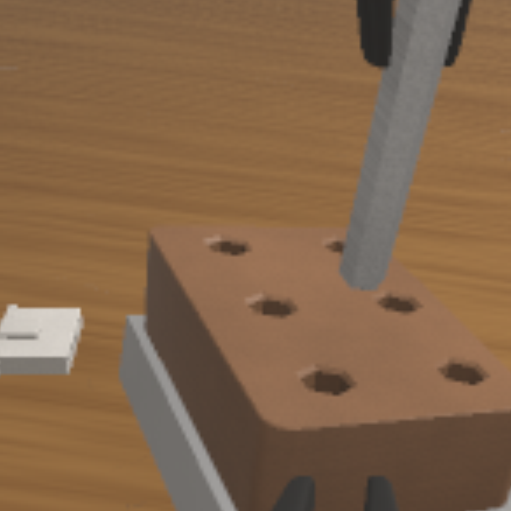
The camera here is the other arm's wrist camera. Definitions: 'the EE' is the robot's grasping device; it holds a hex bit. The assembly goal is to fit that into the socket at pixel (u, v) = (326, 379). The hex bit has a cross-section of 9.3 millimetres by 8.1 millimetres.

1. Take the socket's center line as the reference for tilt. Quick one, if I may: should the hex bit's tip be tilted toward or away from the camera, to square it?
Toward

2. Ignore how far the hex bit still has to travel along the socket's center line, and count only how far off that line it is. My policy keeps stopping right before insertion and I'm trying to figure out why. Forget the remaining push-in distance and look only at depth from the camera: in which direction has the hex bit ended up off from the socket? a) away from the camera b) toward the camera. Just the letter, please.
a

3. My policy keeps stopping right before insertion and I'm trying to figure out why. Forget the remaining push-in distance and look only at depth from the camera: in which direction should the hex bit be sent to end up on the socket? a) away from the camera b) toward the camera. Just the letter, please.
b

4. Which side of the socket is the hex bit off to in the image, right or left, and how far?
Right, 3 mm

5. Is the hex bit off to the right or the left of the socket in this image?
The right

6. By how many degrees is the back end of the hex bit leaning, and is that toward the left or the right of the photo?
3°, toward the right.
